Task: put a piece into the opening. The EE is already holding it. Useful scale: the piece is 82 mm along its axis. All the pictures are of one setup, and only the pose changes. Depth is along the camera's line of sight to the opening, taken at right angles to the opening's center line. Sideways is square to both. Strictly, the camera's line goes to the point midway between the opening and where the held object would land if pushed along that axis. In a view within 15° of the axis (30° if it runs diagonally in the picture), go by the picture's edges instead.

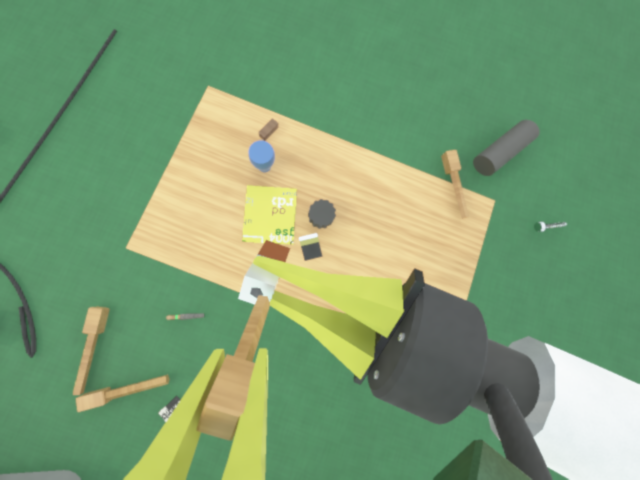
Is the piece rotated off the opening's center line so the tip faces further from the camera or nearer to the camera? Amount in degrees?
further, 12°
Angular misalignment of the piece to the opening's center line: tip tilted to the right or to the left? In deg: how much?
left, 2°
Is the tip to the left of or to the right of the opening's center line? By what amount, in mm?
right, 5.8 mm
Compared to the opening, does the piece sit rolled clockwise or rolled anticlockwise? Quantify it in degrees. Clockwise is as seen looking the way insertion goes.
clockwise, 2°
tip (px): (262, 301)

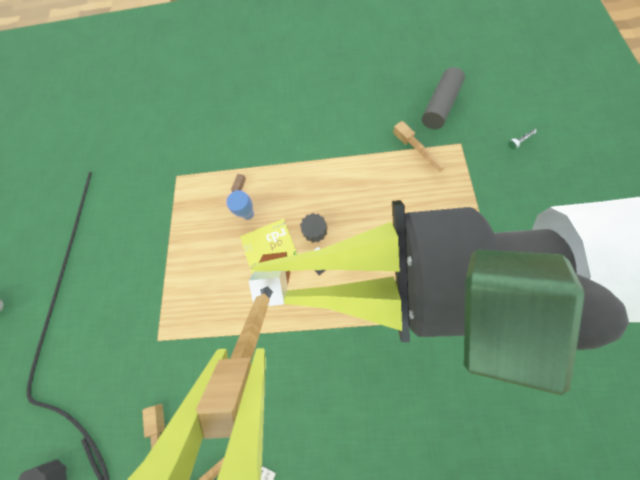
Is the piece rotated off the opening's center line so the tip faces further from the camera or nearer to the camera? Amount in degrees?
nearer, 1°
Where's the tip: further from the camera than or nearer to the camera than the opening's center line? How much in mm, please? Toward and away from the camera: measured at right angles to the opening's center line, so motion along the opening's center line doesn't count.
nearer, 1.3 mm
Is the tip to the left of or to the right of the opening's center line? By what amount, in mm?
left, 0.6 mm
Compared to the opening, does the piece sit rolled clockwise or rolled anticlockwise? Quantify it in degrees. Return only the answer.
clockwise, 3°
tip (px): (262, 300)

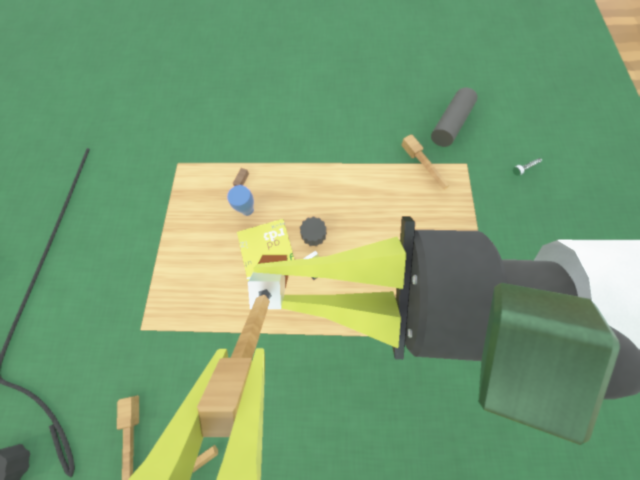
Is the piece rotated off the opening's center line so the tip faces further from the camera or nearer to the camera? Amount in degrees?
0°
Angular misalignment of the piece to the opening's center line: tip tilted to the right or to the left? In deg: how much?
0°
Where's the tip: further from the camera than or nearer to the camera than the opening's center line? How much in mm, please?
0.0 mm
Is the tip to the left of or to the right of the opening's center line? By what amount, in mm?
0.0 mm
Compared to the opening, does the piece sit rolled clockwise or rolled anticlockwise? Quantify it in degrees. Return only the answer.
0°
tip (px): (262, 301)

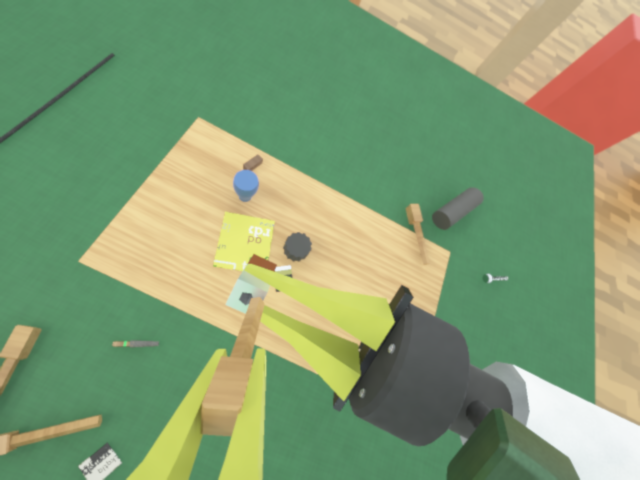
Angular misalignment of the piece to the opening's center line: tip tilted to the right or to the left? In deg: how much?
left, 2°
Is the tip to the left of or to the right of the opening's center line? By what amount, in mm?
right, 6.8 mm
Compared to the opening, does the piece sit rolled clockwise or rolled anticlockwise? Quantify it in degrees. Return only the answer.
anticlockwise, 19°
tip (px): (257, 303)

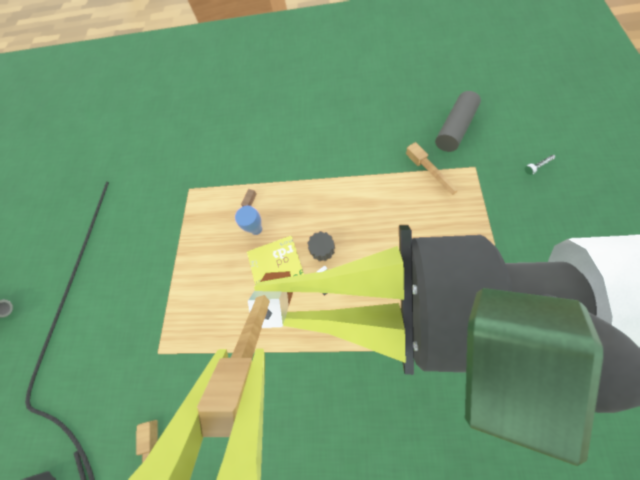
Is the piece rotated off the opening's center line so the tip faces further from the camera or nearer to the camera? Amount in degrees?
nearer, 1°
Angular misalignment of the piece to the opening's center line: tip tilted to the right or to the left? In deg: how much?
left, 4°
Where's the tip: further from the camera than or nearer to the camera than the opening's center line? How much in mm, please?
nearer, 8.9 mm
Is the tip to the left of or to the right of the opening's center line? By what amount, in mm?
left, 4.8 mm
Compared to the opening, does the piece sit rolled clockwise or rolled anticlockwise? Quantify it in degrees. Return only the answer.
clockwise, 5°
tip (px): (262, 301)

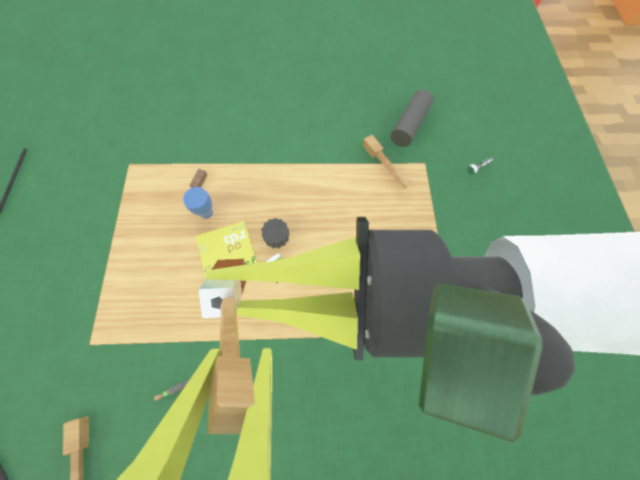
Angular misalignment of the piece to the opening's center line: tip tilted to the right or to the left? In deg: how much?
left, 10°
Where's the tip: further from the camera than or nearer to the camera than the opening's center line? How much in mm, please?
nearer, 2.8 mm
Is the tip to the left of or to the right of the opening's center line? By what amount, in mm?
right, 5.7 mm
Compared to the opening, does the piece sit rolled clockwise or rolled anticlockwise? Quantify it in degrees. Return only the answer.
clockwise, 20°
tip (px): (228, 303)

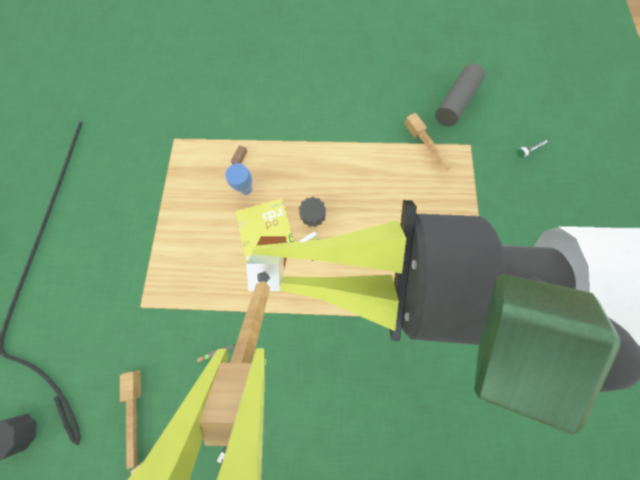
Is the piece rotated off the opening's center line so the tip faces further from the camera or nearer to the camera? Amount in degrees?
nearer, 7°
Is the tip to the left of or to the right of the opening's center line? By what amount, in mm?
right, 1.5 mm
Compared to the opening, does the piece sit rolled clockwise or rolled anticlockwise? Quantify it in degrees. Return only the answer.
clockwise, 1°
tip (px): (262, 287)

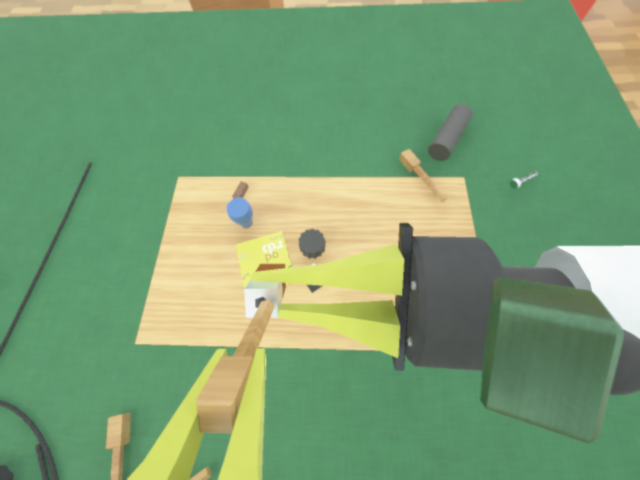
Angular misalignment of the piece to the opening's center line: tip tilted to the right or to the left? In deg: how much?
right, 2°
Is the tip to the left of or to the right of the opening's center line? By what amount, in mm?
right, 4.0 mm
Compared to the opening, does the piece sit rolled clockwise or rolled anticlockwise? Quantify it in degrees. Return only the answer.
0°
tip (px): (267, 306)
